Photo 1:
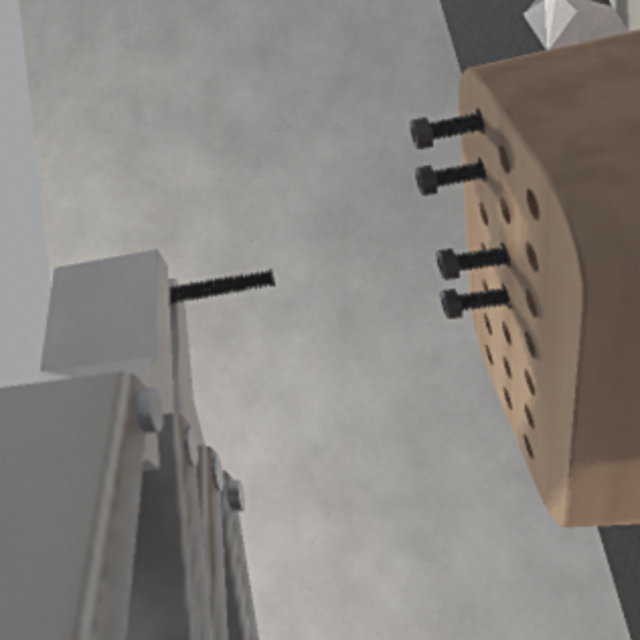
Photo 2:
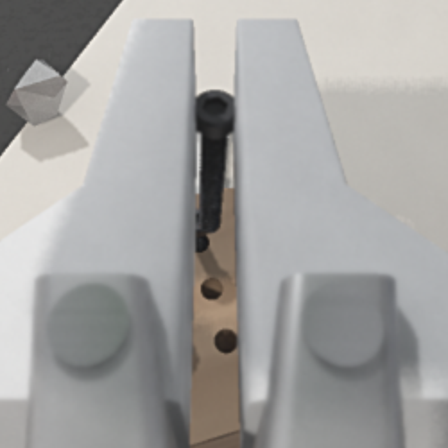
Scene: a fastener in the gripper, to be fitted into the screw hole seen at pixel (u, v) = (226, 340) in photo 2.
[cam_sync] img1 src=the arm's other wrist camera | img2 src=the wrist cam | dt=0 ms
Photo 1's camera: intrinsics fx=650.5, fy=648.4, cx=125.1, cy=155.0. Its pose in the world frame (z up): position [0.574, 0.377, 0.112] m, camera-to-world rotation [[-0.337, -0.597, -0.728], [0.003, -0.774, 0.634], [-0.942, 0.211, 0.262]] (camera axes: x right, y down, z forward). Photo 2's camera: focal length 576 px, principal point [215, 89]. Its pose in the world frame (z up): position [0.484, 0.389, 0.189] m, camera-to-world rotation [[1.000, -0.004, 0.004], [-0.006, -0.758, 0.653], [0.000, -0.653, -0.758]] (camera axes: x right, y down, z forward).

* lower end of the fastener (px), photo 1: [273, 277]
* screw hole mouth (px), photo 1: [531, 256]
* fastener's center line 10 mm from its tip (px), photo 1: [208, 288]
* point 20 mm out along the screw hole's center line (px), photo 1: [372, 281]
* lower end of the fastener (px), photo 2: [209, 223]
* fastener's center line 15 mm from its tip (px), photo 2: [212, 163]
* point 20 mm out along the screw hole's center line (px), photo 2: [228, 296]
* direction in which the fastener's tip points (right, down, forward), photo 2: [-0.03, 0.63, 0.78]
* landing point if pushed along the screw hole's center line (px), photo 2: [211, 314]
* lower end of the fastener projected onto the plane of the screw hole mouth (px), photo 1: [517, 237]
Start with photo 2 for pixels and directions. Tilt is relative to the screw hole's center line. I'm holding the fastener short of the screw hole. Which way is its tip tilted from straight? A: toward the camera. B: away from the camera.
B
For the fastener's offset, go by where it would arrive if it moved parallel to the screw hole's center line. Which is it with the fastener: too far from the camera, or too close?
Too far from the camera, 4.4 mm.
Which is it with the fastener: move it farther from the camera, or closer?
Move it closer to the camera, 4.4 mm.
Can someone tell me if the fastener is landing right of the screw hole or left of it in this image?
It's landing left of it.
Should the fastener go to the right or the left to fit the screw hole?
It should go to the right.
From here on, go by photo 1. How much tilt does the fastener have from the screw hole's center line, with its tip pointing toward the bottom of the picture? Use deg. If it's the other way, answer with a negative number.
-1
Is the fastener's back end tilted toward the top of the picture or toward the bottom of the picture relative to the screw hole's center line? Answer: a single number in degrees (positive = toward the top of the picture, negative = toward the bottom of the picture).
-1
